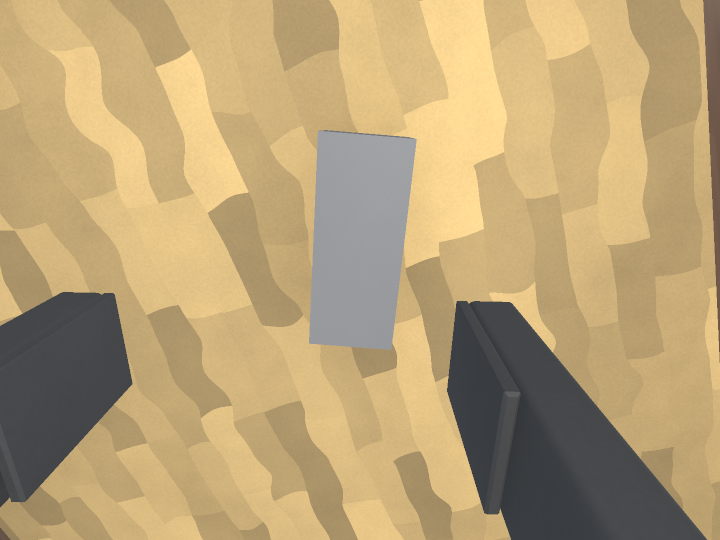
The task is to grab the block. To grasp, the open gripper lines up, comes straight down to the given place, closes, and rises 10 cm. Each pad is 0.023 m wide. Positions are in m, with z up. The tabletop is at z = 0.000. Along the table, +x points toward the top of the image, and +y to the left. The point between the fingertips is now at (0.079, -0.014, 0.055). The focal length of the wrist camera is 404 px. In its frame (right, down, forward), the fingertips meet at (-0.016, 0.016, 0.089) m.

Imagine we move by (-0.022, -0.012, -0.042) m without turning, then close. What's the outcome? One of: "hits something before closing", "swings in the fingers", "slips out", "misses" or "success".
success

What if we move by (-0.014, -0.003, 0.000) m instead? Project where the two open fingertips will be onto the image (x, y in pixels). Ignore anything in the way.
(150, 393) and (460, 401)

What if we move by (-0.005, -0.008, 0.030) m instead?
(75, 463) and (542, 475)

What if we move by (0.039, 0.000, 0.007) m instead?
(58, 161) and (476, 169)

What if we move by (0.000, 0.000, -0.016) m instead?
(159, 309) and (438, 315)
